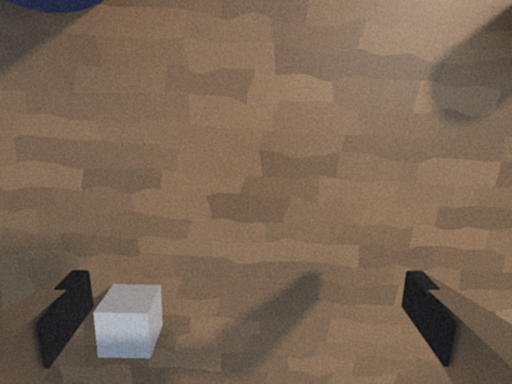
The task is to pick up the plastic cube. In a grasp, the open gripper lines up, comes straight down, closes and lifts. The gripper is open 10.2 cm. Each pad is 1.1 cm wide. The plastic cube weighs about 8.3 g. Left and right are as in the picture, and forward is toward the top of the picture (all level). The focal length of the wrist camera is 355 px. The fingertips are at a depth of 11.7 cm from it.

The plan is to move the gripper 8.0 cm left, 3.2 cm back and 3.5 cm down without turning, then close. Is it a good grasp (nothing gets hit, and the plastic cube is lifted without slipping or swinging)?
Yes

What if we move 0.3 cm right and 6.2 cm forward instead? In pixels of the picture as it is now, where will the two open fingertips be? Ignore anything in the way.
[75, 92] and [438, 95]

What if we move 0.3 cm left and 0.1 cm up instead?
[81, 290] and [395, 290]
